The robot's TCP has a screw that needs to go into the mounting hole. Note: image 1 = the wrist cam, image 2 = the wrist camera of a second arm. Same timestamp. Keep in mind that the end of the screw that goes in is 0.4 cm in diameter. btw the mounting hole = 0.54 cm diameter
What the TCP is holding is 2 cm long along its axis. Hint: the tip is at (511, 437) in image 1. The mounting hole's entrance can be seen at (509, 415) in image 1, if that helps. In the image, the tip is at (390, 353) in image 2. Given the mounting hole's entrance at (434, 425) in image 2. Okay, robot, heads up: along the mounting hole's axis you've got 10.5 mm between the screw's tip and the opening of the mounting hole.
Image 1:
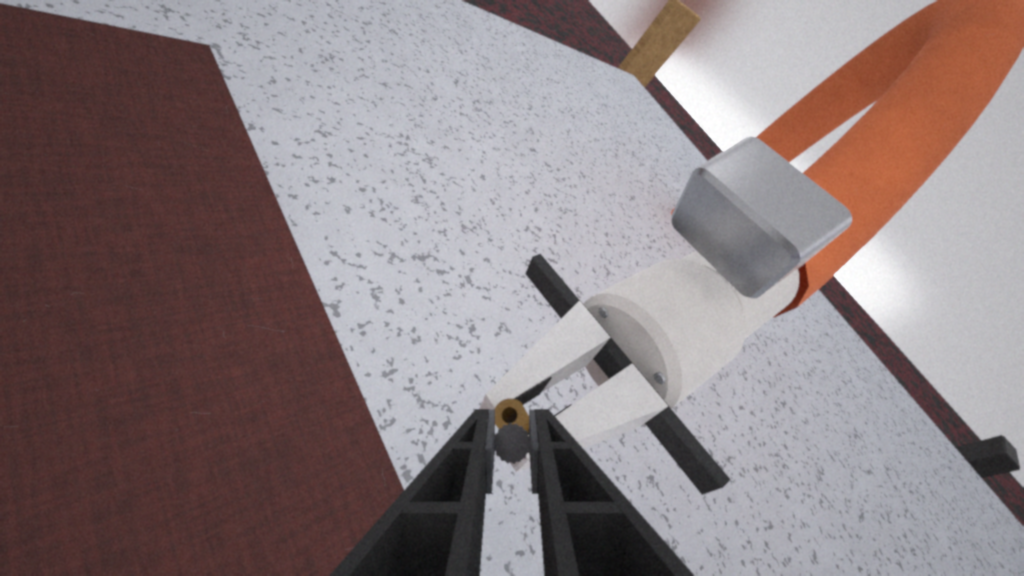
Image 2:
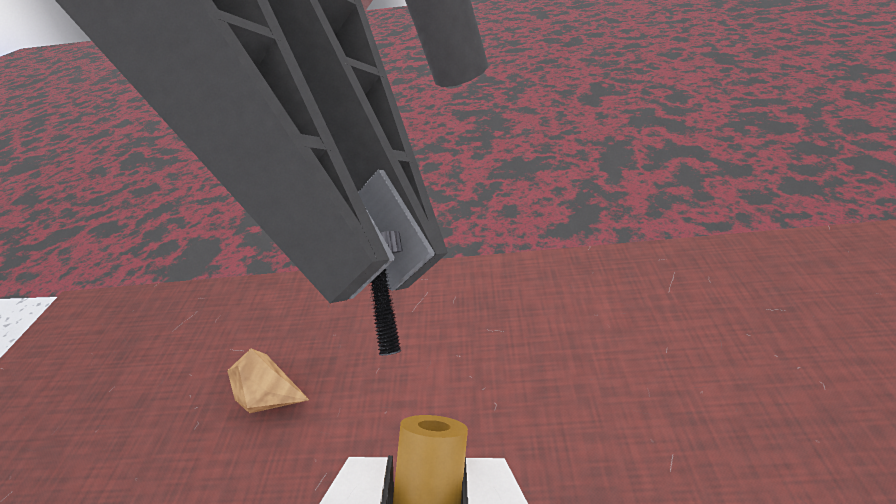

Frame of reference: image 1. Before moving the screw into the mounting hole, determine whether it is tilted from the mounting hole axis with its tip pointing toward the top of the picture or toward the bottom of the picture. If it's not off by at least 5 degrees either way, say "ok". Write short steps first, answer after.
Tip at (511, 437)
20 mm back along its center line: (511, 443)
If it were straight, that would be at (500, 425)
The difference has a component of 17.3 px toward the bottom of the picture
At about 4.1 px/mm, that's 17.3 / 4.1 = 4.2 mm
Its tail end leans asin(4.2 / 20) = 12° that way, so its tip points toward the top of the picture
Final answer: up
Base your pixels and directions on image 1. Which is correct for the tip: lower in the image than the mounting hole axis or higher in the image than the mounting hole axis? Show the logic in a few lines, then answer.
Tip at (511, 437), mounting hole at (509, 415)
Gap along the axis ≈ 10.5 mm
Pushed straight in, it lands at (516, 443)
Its miss has a component of 28.0 px toward the bottom of the picture
Scale that way ≈ 3.19 px/mm
Offset = 28.0 / 3.19 = 8.8 mm
Final answer: lower
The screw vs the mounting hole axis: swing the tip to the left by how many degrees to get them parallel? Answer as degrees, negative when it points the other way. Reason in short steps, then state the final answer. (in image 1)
Tip at (511, 437)
20 mm back along its center line: (511, 443)
If it were straight, that would be at (500, 425)
The difference has a component of 10.9 px to the right
At about 3.87 px/mm, that's 10.9 / 3.87 = 2.8 mm
Its tail end leans asin(2.8 / 20) = 8° that way, so its tip points to the left
Final answer: -8
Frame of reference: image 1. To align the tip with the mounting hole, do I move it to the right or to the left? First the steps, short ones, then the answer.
Tip at (511, 437), mounting hole at (509, 415)
Gap along the axis ≈ 10.5 mm
Pushed straight in, it lands at (516, 443)
Its miss has a component of 7.2 px to the right
Scale that way ≈ 3.04 px/mm
Offset = 7.2 / 3.04 = 2.4 mm
Final answer: left
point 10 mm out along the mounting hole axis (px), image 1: (504, 408)
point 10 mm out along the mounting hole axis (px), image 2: (440, 364)
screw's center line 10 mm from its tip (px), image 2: (381, 295)
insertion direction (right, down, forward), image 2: [-0.10, 0.99, -0.03]
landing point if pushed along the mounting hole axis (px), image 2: (384, 415)
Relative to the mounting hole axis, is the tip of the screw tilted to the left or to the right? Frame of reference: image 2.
right
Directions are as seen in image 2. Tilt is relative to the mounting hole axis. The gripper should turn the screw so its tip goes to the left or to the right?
So the tip goes to the left.
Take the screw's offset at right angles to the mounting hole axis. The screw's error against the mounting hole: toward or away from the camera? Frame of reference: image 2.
Away
